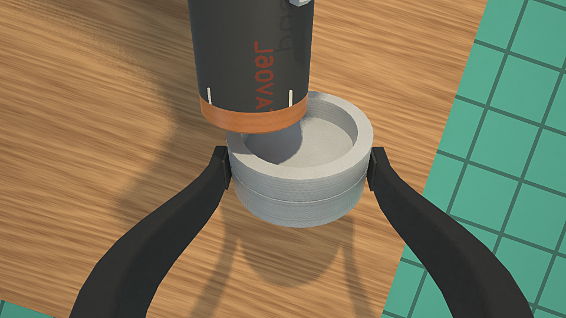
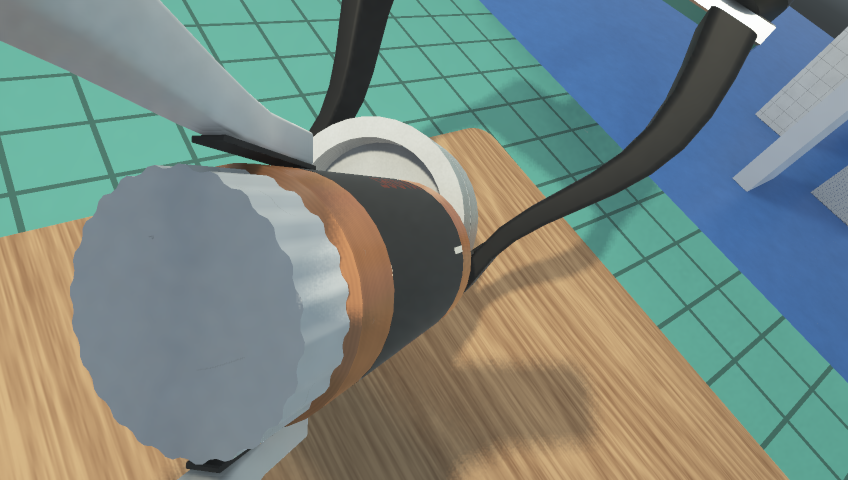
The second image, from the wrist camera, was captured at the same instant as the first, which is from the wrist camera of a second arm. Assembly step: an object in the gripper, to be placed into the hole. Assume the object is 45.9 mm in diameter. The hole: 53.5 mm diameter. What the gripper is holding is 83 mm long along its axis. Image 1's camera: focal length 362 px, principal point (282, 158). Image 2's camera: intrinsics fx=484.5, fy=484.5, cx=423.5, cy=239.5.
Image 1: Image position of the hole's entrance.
(299, 128)

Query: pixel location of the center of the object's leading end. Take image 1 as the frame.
(254, 108)

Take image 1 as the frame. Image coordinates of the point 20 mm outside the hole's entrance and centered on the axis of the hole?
(299, 90)

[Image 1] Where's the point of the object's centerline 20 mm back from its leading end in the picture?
(253, 65)

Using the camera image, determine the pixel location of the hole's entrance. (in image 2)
(365, 217)

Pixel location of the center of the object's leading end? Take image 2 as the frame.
(399, 255)

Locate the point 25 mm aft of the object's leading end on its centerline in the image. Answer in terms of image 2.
(362, 265)

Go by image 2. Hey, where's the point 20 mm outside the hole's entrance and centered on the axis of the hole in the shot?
(340, 216)

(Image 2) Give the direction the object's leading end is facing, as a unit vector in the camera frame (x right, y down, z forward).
[0.34, -0.07, 0.94]

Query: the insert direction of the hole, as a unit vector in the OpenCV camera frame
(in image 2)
[0.26, -0.03, 0.97]

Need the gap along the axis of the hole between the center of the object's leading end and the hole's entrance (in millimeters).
11.1

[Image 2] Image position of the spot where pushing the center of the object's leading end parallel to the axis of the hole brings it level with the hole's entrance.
(409, 253)

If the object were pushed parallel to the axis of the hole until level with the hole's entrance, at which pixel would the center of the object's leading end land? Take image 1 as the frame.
(256, 128)

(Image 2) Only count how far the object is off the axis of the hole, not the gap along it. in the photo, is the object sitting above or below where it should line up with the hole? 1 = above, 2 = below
2

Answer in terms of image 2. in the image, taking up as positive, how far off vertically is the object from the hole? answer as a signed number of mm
-13.0 mm

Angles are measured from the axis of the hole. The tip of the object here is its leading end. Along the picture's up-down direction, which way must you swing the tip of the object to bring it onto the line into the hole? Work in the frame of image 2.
Downward

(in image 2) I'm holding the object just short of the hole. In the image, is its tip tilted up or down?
Up

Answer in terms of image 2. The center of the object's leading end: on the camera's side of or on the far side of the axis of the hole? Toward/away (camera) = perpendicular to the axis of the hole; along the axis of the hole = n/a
Camera's side

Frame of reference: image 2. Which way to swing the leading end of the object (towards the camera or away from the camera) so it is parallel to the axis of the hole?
Away

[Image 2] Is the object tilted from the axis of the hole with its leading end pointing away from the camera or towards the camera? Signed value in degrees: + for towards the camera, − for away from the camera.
5

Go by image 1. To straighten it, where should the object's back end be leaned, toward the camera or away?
It should be leaned toward the camera.

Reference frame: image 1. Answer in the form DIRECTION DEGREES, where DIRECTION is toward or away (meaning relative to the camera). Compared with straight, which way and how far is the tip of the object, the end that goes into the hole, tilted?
toward 5
